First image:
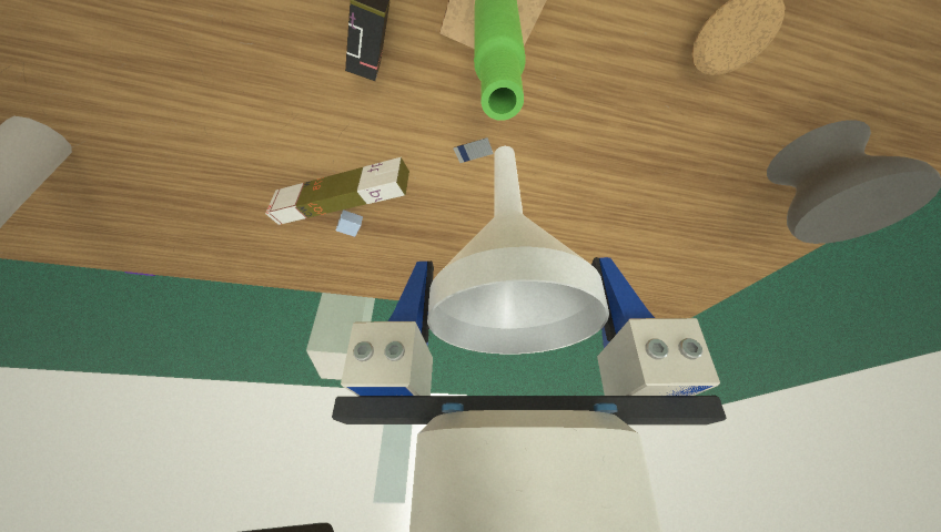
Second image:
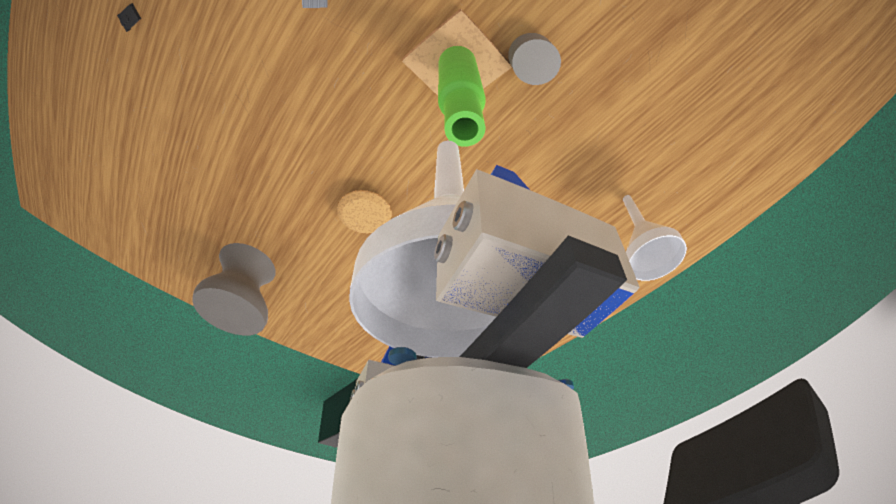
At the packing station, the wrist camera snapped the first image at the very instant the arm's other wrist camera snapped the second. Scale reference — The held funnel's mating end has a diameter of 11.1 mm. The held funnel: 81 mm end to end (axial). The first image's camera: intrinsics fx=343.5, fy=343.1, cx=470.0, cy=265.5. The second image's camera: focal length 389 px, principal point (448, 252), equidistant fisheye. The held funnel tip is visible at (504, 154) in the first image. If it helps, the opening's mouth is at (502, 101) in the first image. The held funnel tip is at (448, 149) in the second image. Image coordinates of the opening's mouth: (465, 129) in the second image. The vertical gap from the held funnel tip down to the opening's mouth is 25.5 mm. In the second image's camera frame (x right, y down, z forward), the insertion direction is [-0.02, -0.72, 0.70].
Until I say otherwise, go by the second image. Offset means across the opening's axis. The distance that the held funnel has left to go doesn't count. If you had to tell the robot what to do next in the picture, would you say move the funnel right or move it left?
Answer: I'd say move it right.
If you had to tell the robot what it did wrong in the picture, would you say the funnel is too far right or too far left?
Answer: I'd say it's too far left.
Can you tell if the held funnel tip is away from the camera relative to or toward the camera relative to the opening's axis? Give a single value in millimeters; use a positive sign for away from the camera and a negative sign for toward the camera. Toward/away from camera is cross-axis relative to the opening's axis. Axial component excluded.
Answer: -4
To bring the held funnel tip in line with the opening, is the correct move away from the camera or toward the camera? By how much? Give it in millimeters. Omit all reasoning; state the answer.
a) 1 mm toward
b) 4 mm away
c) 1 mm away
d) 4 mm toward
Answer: b
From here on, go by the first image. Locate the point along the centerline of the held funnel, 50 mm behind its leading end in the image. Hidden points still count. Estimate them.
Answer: (510, 245)
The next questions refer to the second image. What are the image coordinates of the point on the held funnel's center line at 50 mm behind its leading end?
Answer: (450, 230)
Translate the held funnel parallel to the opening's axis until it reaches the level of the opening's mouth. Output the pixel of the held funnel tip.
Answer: (447, 122)
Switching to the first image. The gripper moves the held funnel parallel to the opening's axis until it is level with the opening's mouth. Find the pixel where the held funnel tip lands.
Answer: (502, 119)
